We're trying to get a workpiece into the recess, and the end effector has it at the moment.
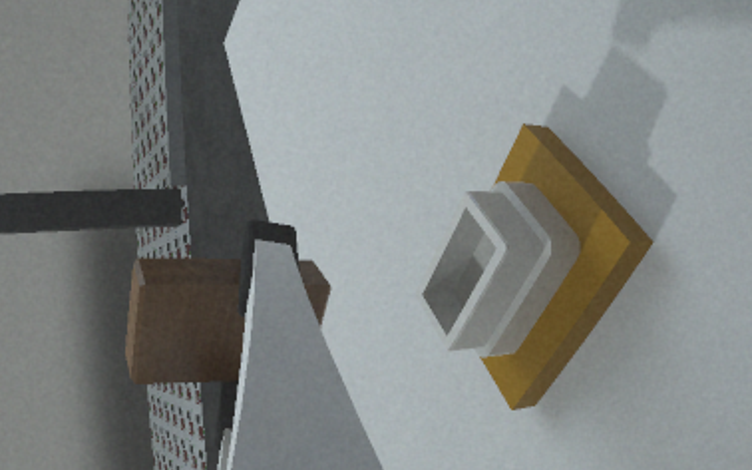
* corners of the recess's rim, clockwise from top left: (465, 206), (496, 248), (447, 336), (422, 294)
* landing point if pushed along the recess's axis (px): (426, 310)
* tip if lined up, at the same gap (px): (337, 279)
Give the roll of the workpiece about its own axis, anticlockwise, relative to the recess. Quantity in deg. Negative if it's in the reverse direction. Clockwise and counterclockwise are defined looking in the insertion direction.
13
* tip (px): (313, 319)
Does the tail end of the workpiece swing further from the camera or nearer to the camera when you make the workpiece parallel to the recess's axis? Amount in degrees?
nearer, 1 degree
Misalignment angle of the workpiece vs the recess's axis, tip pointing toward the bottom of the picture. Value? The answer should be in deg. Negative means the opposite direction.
3
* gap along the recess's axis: 25.8 mm
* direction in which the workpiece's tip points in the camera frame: [0.94, -0.01, 0.34]
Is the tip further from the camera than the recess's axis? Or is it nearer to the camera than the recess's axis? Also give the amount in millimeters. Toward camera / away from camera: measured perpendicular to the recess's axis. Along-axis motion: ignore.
further, 11.1 mm
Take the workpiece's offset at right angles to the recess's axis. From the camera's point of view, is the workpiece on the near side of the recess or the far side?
The far side.
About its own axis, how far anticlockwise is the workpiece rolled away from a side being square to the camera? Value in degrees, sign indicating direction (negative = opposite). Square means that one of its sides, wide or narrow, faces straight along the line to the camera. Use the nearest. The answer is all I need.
-34
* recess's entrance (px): (456, 273)
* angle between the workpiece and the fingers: 73 degrees
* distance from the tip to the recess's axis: 13.1 mm
